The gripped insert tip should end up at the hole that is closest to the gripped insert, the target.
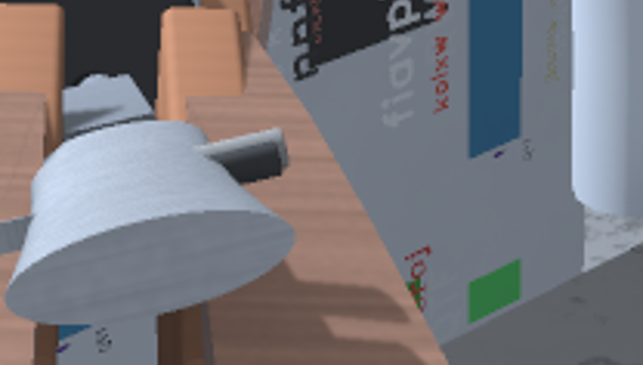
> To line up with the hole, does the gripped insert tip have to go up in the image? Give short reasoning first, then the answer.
Tip at (98, 95), hole at (90, 91)
Gap along the axis ≈ 29.1 mm
Pushed straight in, it lands at (93, 77)
Its miss has a component of 13.9 px up in the image
Scale that way ≈ 8.34 px/mm
Offset = 13.9 / 8.34 = 1.7 mm
=> No
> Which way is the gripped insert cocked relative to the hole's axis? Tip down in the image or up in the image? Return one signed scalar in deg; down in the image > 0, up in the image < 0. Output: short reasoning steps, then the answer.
Tip at (98, 95)
50 mm back along its center line: (113, 146)
If it were straight, that would be at (112, 145)
The difference has a component of 0.2 px down in the image
At about 14.02 px/mm, that's 0.2 / 14.02 = 0.0 mm
Its back end leans asin(0.0 / 50) = 0° that way
=> 0
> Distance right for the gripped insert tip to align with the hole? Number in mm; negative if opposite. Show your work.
Tip at (98, 95), hole at (90, 91)
Gap along the axis ≈ 29.1 mm
Pushed straight in, it lands at (93, 77)
Its miss has a component of 3.7 px right
Scale that way ≈ 8.35 px/mm
Offset = 3.7 / 8.35 = 0.4 mm
=> -0.4
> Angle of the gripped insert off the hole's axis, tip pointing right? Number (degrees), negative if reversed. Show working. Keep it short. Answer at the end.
Tip at (98, 95)
50 mm back along its center line: (113, 146)
If it were straight, that would be at (112, 145)
The difference has a component of 1.8 px right
At about 14.07 px/mm, that's 1.8 / 14.07 = 0.1 mm
Its back end leans asin(0.1 / 50) = 0° that way
=> 0
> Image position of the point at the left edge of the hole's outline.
(71, 91)
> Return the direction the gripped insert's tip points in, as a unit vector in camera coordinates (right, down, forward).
[-0.02, -0.07, 1.00]
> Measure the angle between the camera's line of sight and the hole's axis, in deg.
4
